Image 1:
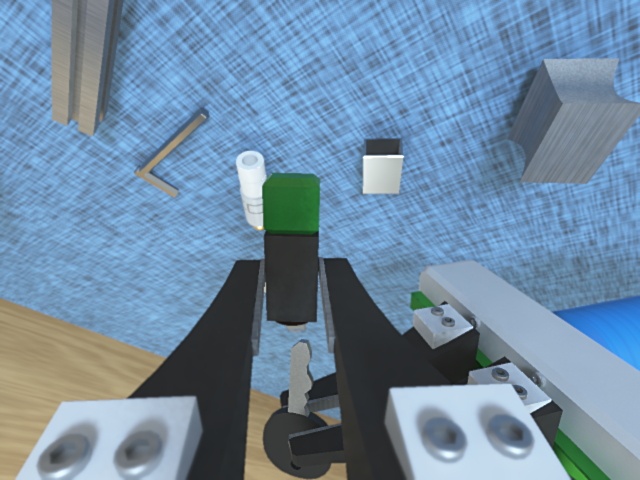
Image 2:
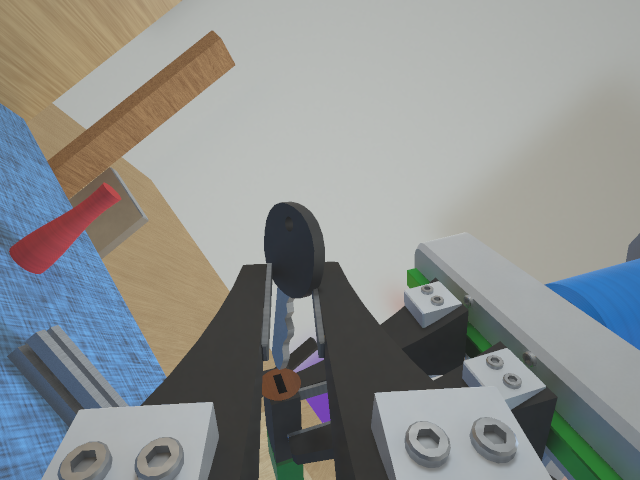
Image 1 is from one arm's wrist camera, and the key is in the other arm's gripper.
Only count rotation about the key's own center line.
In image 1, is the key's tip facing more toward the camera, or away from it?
Toward
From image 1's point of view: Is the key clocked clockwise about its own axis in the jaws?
Yes
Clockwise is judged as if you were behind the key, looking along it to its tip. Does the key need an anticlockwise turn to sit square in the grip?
No
